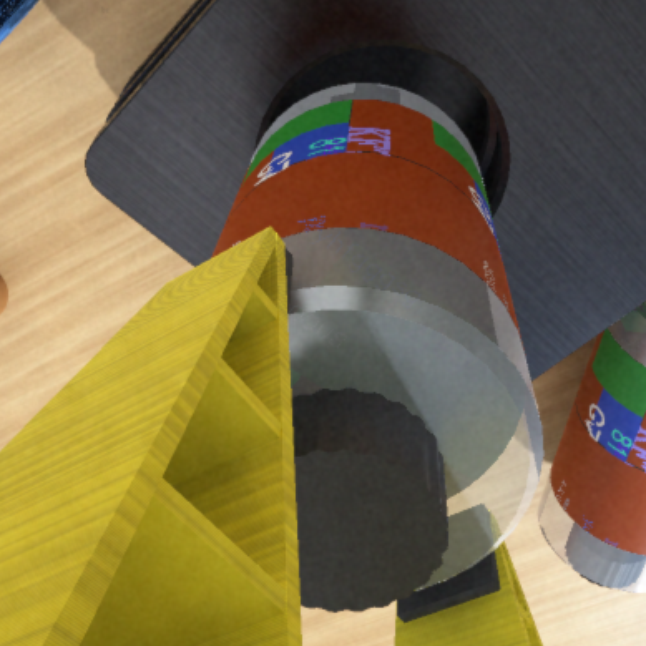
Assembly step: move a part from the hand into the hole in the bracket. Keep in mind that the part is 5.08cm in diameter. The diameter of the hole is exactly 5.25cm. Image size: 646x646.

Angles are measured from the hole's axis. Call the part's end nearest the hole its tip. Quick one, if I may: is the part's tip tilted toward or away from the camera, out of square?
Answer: Away

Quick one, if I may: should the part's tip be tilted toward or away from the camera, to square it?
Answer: Toward
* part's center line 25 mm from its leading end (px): [360, 248]
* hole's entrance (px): [382, 170]
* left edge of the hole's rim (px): [262, 178]
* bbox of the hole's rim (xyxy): [261, 49, 503, 273]

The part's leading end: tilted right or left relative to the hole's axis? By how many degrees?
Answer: 2.4 degrees right
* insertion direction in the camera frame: [-0.01, -0.60, 0.80]
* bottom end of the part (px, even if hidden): [364, 199]

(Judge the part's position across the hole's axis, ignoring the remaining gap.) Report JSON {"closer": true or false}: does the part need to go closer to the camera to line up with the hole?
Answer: {"closer": true}

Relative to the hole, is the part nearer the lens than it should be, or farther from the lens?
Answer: Farther
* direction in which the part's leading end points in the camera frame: [0.04, -0.53, 0.85]
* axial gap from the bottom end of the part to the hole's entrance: 4.6 mm
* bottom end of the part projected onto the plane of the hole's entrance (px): [364, 190]
